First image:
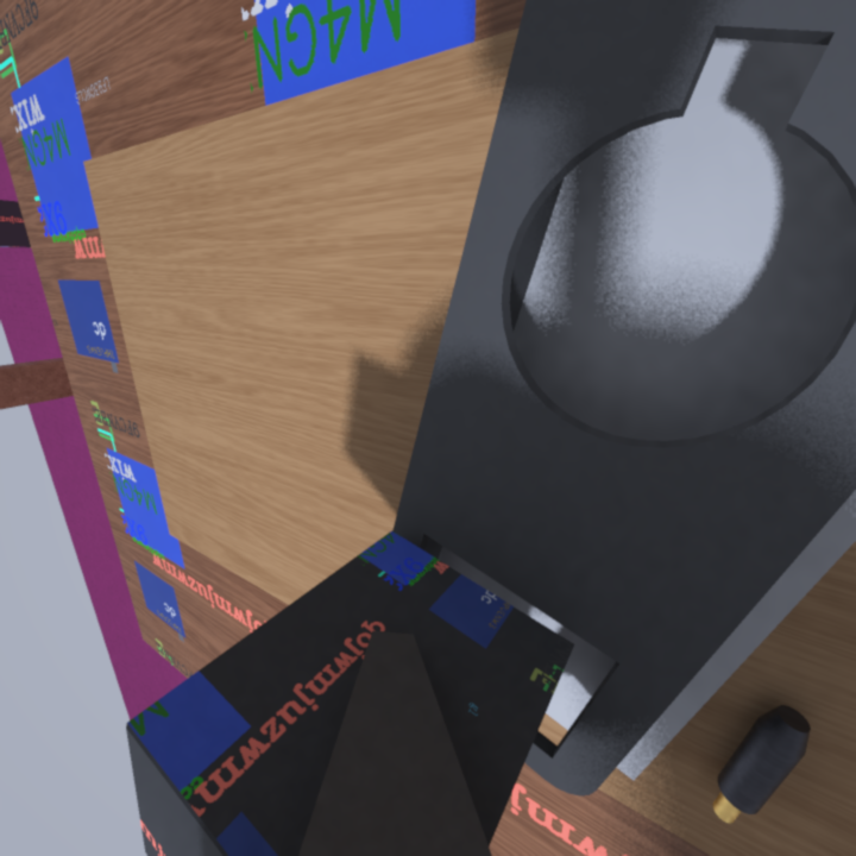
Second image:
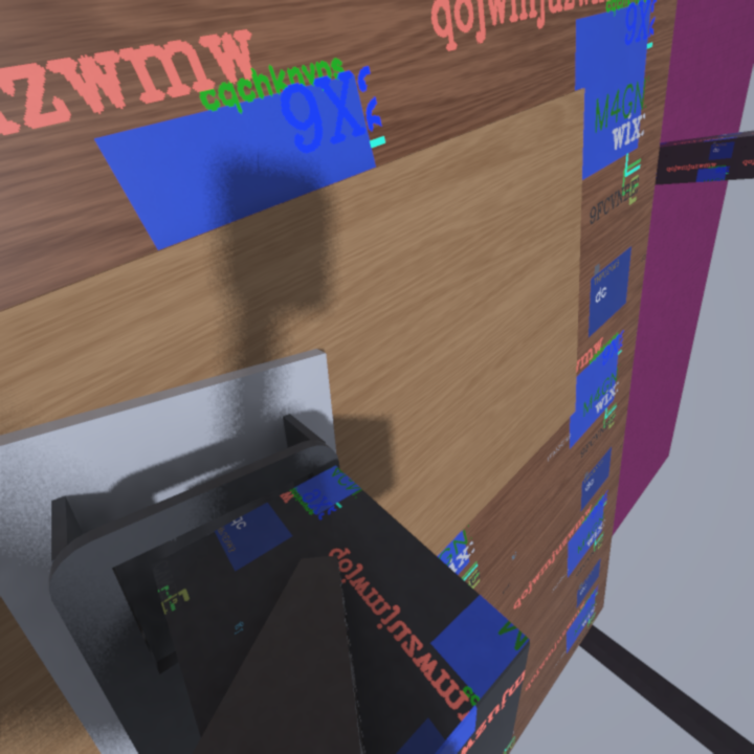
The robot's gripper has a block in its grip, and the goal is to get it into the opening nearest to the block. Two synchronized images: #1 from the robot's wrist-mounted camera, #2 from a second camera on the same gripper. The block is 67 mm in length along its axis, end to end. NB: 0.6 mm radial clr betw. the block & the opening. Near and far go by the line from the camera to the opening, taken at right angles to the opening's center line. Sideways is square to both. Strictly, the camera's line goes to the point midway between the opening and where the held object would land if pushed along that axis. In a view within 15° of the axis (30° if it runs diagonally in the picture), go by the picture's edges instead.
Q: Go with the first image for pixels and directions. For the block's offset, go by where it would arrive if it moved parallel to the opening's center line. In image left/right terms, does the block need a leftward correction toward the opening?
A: No
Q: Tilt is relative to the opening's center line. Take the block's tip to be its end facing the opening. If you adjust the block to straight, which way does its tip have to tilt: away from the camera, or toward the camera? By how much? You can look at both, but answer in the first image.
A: Toward the camera, 2 degrees
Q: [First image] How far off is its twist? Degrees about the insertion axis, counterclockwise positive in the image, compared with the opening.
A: +3
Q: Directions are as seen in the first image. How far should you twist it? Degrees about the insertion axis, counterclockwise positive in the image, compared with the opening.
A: -3
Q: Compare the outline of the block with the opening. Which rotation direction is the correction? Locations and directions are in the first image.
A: Clockwise
